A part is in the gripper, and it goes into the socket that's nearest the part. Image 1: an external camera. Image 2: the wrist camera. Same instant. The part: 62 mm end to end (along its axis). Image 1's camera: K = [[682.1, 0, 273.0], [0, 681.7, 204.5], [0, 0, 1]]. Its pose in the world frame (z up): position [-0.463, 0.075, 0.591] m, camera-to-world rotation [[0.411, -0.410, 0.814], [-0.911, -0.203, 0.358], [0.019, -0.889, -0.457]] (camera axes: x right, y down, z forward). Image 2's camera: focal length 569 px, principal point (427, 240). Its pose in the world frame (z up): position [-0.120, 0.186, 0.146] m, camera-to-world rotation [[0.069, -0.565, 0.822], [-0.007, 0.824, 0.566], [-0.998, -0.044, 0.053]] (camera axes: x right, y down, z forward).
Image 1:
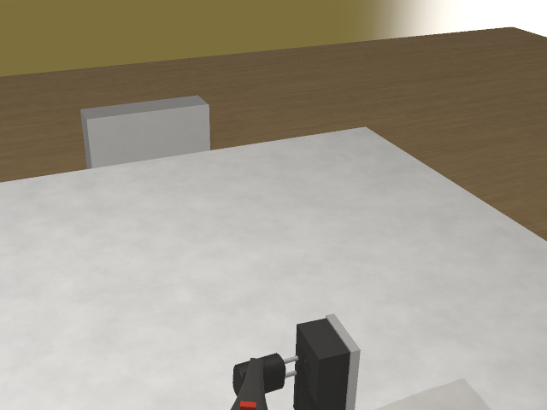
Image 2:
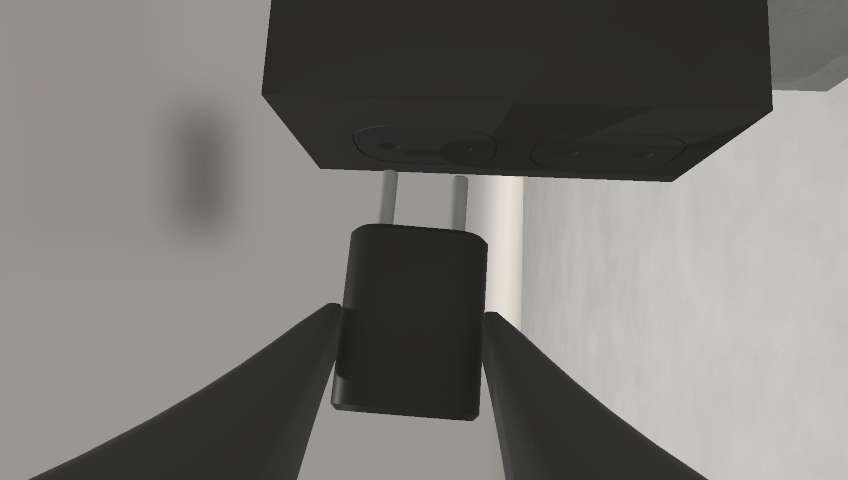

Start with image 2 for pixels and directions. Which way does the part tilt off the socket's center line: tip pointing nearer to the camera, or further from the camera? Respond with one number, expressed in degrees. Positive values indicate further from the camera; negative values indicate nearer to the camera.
7

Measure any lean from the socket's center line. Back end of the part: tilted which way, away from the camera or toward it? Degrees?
Toward the camera, 7°

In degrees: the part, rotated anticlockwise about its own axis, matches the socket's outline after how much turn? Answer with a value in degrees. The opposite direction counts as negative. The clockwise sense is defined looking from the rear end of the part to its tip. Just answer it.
4

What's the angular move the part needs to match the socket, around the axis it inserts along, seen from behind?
4 degrees counterclockwise

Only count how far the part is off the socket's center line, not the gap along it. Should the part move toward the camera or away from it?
toward

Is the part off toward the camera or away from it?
away

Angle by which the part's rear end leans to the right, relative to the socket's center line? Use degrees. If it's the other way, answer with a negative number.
-2

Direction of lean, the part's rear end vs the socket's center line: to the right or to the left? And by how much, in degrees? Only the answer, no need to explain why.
2° left
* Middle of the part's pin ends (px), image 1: (296, 365)
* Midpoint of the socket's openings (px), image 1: (304, 367)
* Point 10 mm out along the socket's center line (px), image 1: (294, 369)
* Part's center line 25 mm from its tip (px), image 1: (273, 372)
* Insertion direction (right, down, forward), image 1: [0.94, -0.14, 0.31]
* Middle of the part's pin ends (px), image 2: (425, 174)
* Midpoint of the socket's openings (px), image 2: (425, 147)
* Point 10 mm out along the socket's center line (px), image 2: (423, 184)
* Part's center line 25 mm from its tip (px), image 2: (417, 264)
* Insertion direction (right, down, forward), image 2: [0.05, -0.98, 0.17]
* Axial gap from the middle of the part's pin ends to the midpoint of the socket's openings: 6 mm
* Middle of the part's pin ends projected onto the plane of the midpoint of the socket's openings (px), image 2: (426, 153)
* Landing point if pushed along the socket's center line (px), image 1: (302, 363)
